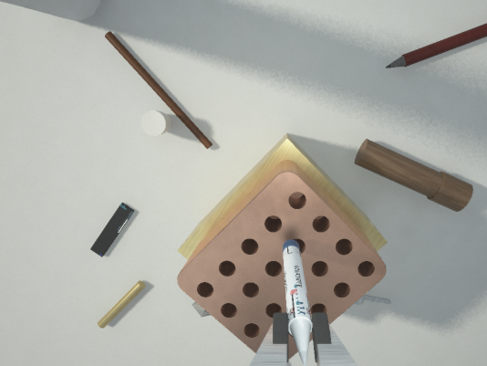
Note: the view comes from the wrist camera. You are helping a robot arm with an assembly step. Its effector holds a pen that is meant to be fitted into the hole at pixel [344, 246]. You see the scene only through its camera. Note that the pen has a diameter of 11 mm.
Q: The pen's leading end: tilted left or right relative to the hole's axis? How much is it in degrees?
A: Left, 1.0°
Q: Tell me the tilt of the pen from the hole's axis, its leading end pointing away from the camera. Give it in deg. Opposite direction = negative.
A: -3.9
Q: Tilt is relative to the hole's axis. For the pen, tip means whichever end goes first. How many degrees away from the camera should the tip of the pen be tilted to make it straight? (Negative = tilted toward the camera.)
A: 3.9°
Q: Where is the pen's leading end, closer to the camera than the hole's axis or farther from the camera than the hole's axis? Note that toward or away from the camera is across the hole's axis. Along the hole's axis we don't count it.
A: Closer
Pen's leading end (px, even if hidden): (290, 246)
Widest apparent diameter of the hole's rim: 17 px
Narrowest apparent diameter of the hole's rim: 16 px
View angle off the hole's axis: 20.5°
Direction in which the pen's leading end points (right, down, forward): [-0.03, -0.34, 0.94]
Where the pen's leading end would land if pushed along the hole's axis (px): (290, 242)
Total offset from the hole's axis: 37 mm
